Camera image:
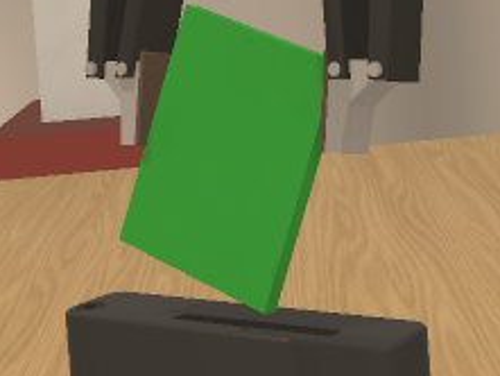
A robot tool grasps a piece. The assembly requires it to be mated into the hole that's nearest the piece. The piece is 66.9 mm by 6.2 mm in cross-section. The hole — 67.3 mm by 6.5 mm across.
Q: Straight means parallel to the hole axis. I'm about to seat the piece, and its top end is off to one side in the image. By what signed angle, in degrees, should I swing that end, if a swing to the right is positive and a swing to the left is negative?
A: -20°
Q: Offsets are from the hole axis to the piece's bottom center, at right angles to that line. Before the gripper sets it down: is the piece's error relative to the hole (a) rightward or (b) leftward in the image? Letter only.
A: b
